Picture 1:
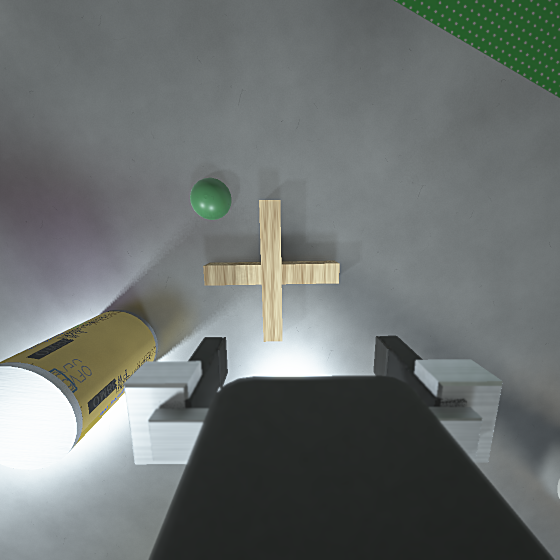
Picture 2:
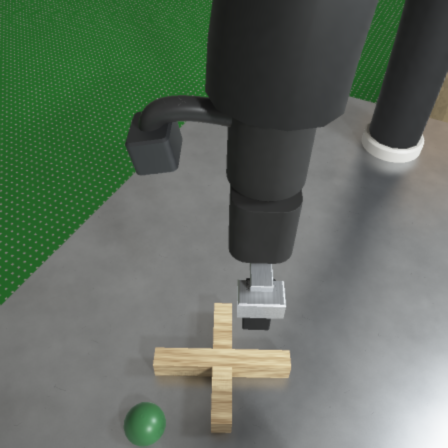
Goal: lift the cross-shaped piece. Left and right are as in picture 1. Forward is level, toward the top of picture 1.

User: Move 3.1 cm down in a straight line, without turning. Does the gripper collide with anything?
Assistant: No
